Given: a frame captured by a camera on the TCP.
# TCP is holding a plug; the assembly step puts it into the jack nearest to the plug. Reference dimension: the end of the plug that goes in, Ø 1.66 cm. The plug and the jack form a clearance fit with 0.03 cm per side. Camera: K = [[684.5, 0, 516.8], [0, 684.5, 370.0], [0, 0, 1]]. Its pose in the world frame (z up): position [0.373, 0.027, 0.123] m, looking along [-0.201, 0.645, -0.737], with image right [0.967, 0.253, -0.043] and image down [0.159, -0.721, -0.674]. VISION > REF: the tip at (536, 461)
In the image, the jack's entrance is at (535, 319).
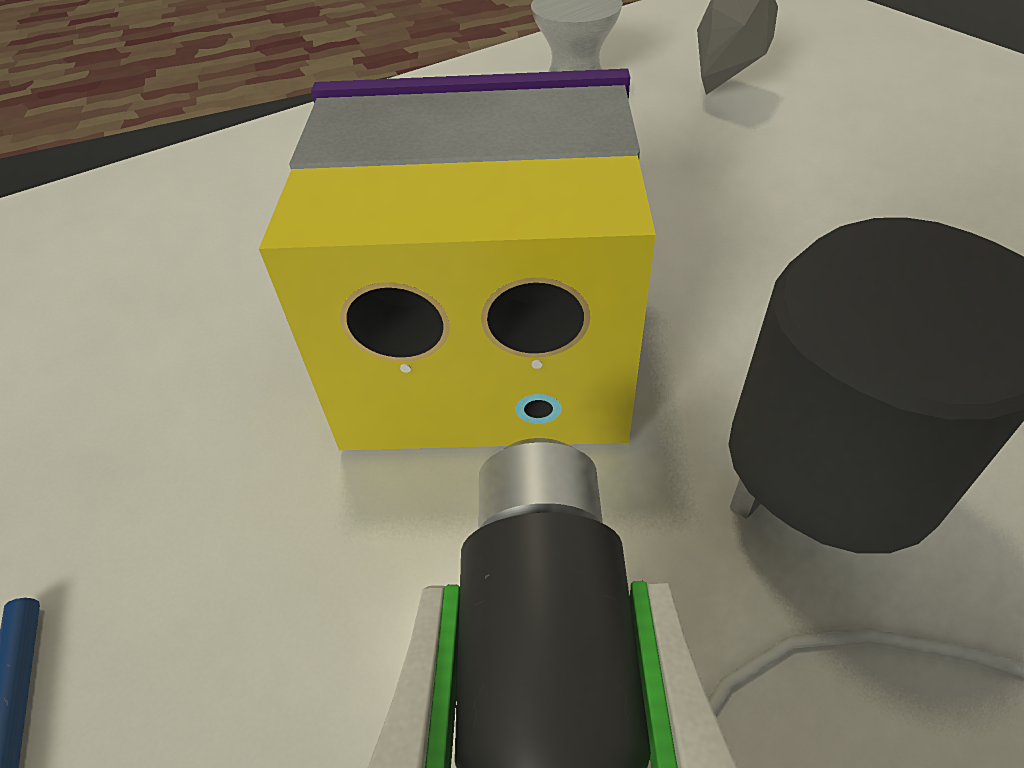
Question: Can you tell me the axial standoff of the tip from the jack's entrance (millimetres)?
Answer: 32
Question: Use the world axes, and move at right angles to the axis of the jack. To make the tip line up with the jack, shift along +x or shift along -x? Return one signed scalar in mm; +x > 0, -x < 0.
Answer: 0
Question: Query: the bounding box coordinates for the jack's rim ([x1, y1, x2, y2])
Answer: [487, 282, 583, 353]
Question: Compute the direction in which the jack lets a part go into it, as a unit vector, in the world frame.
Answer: [-0.25, 0.97, 0.00]
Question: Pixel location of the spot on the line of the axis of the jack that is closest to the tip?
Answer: (539, 471)
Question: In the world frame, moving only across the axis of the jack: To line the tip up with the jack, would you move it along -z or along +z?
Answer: -z
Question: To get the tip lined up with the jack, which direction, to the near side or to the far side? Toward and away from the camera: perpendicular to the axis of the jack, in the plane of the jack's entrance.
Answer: Far side
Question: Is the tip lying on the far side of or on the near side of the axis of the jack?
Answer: Near side
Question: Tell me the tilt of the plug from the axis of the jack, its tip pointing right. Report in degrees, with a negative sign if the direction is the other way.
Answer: -1
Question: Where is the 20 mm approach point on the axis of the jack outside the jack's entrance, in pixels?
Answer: (537, 407)
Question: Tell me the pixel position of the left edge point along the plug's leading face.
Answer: (496, 463)
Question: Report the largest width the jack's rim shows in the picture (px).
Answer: 97
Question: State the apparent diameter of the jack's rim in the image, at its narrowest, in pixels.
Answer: 70
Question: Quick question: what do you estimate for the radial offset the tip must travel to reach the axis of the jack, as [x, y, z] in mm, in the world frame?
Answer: [0.3, 0.1, -2.6]
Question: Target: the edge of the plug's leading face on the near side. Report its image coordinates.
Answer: (536, 438)
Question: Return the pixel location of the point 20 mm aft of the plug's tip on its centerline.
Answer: (544, 597)
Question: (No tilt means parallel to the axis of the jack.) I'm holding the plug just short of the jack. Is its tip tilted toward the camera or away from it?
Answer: Toward the camera.
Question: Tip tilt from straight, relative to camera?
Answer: 2° toward the camera.
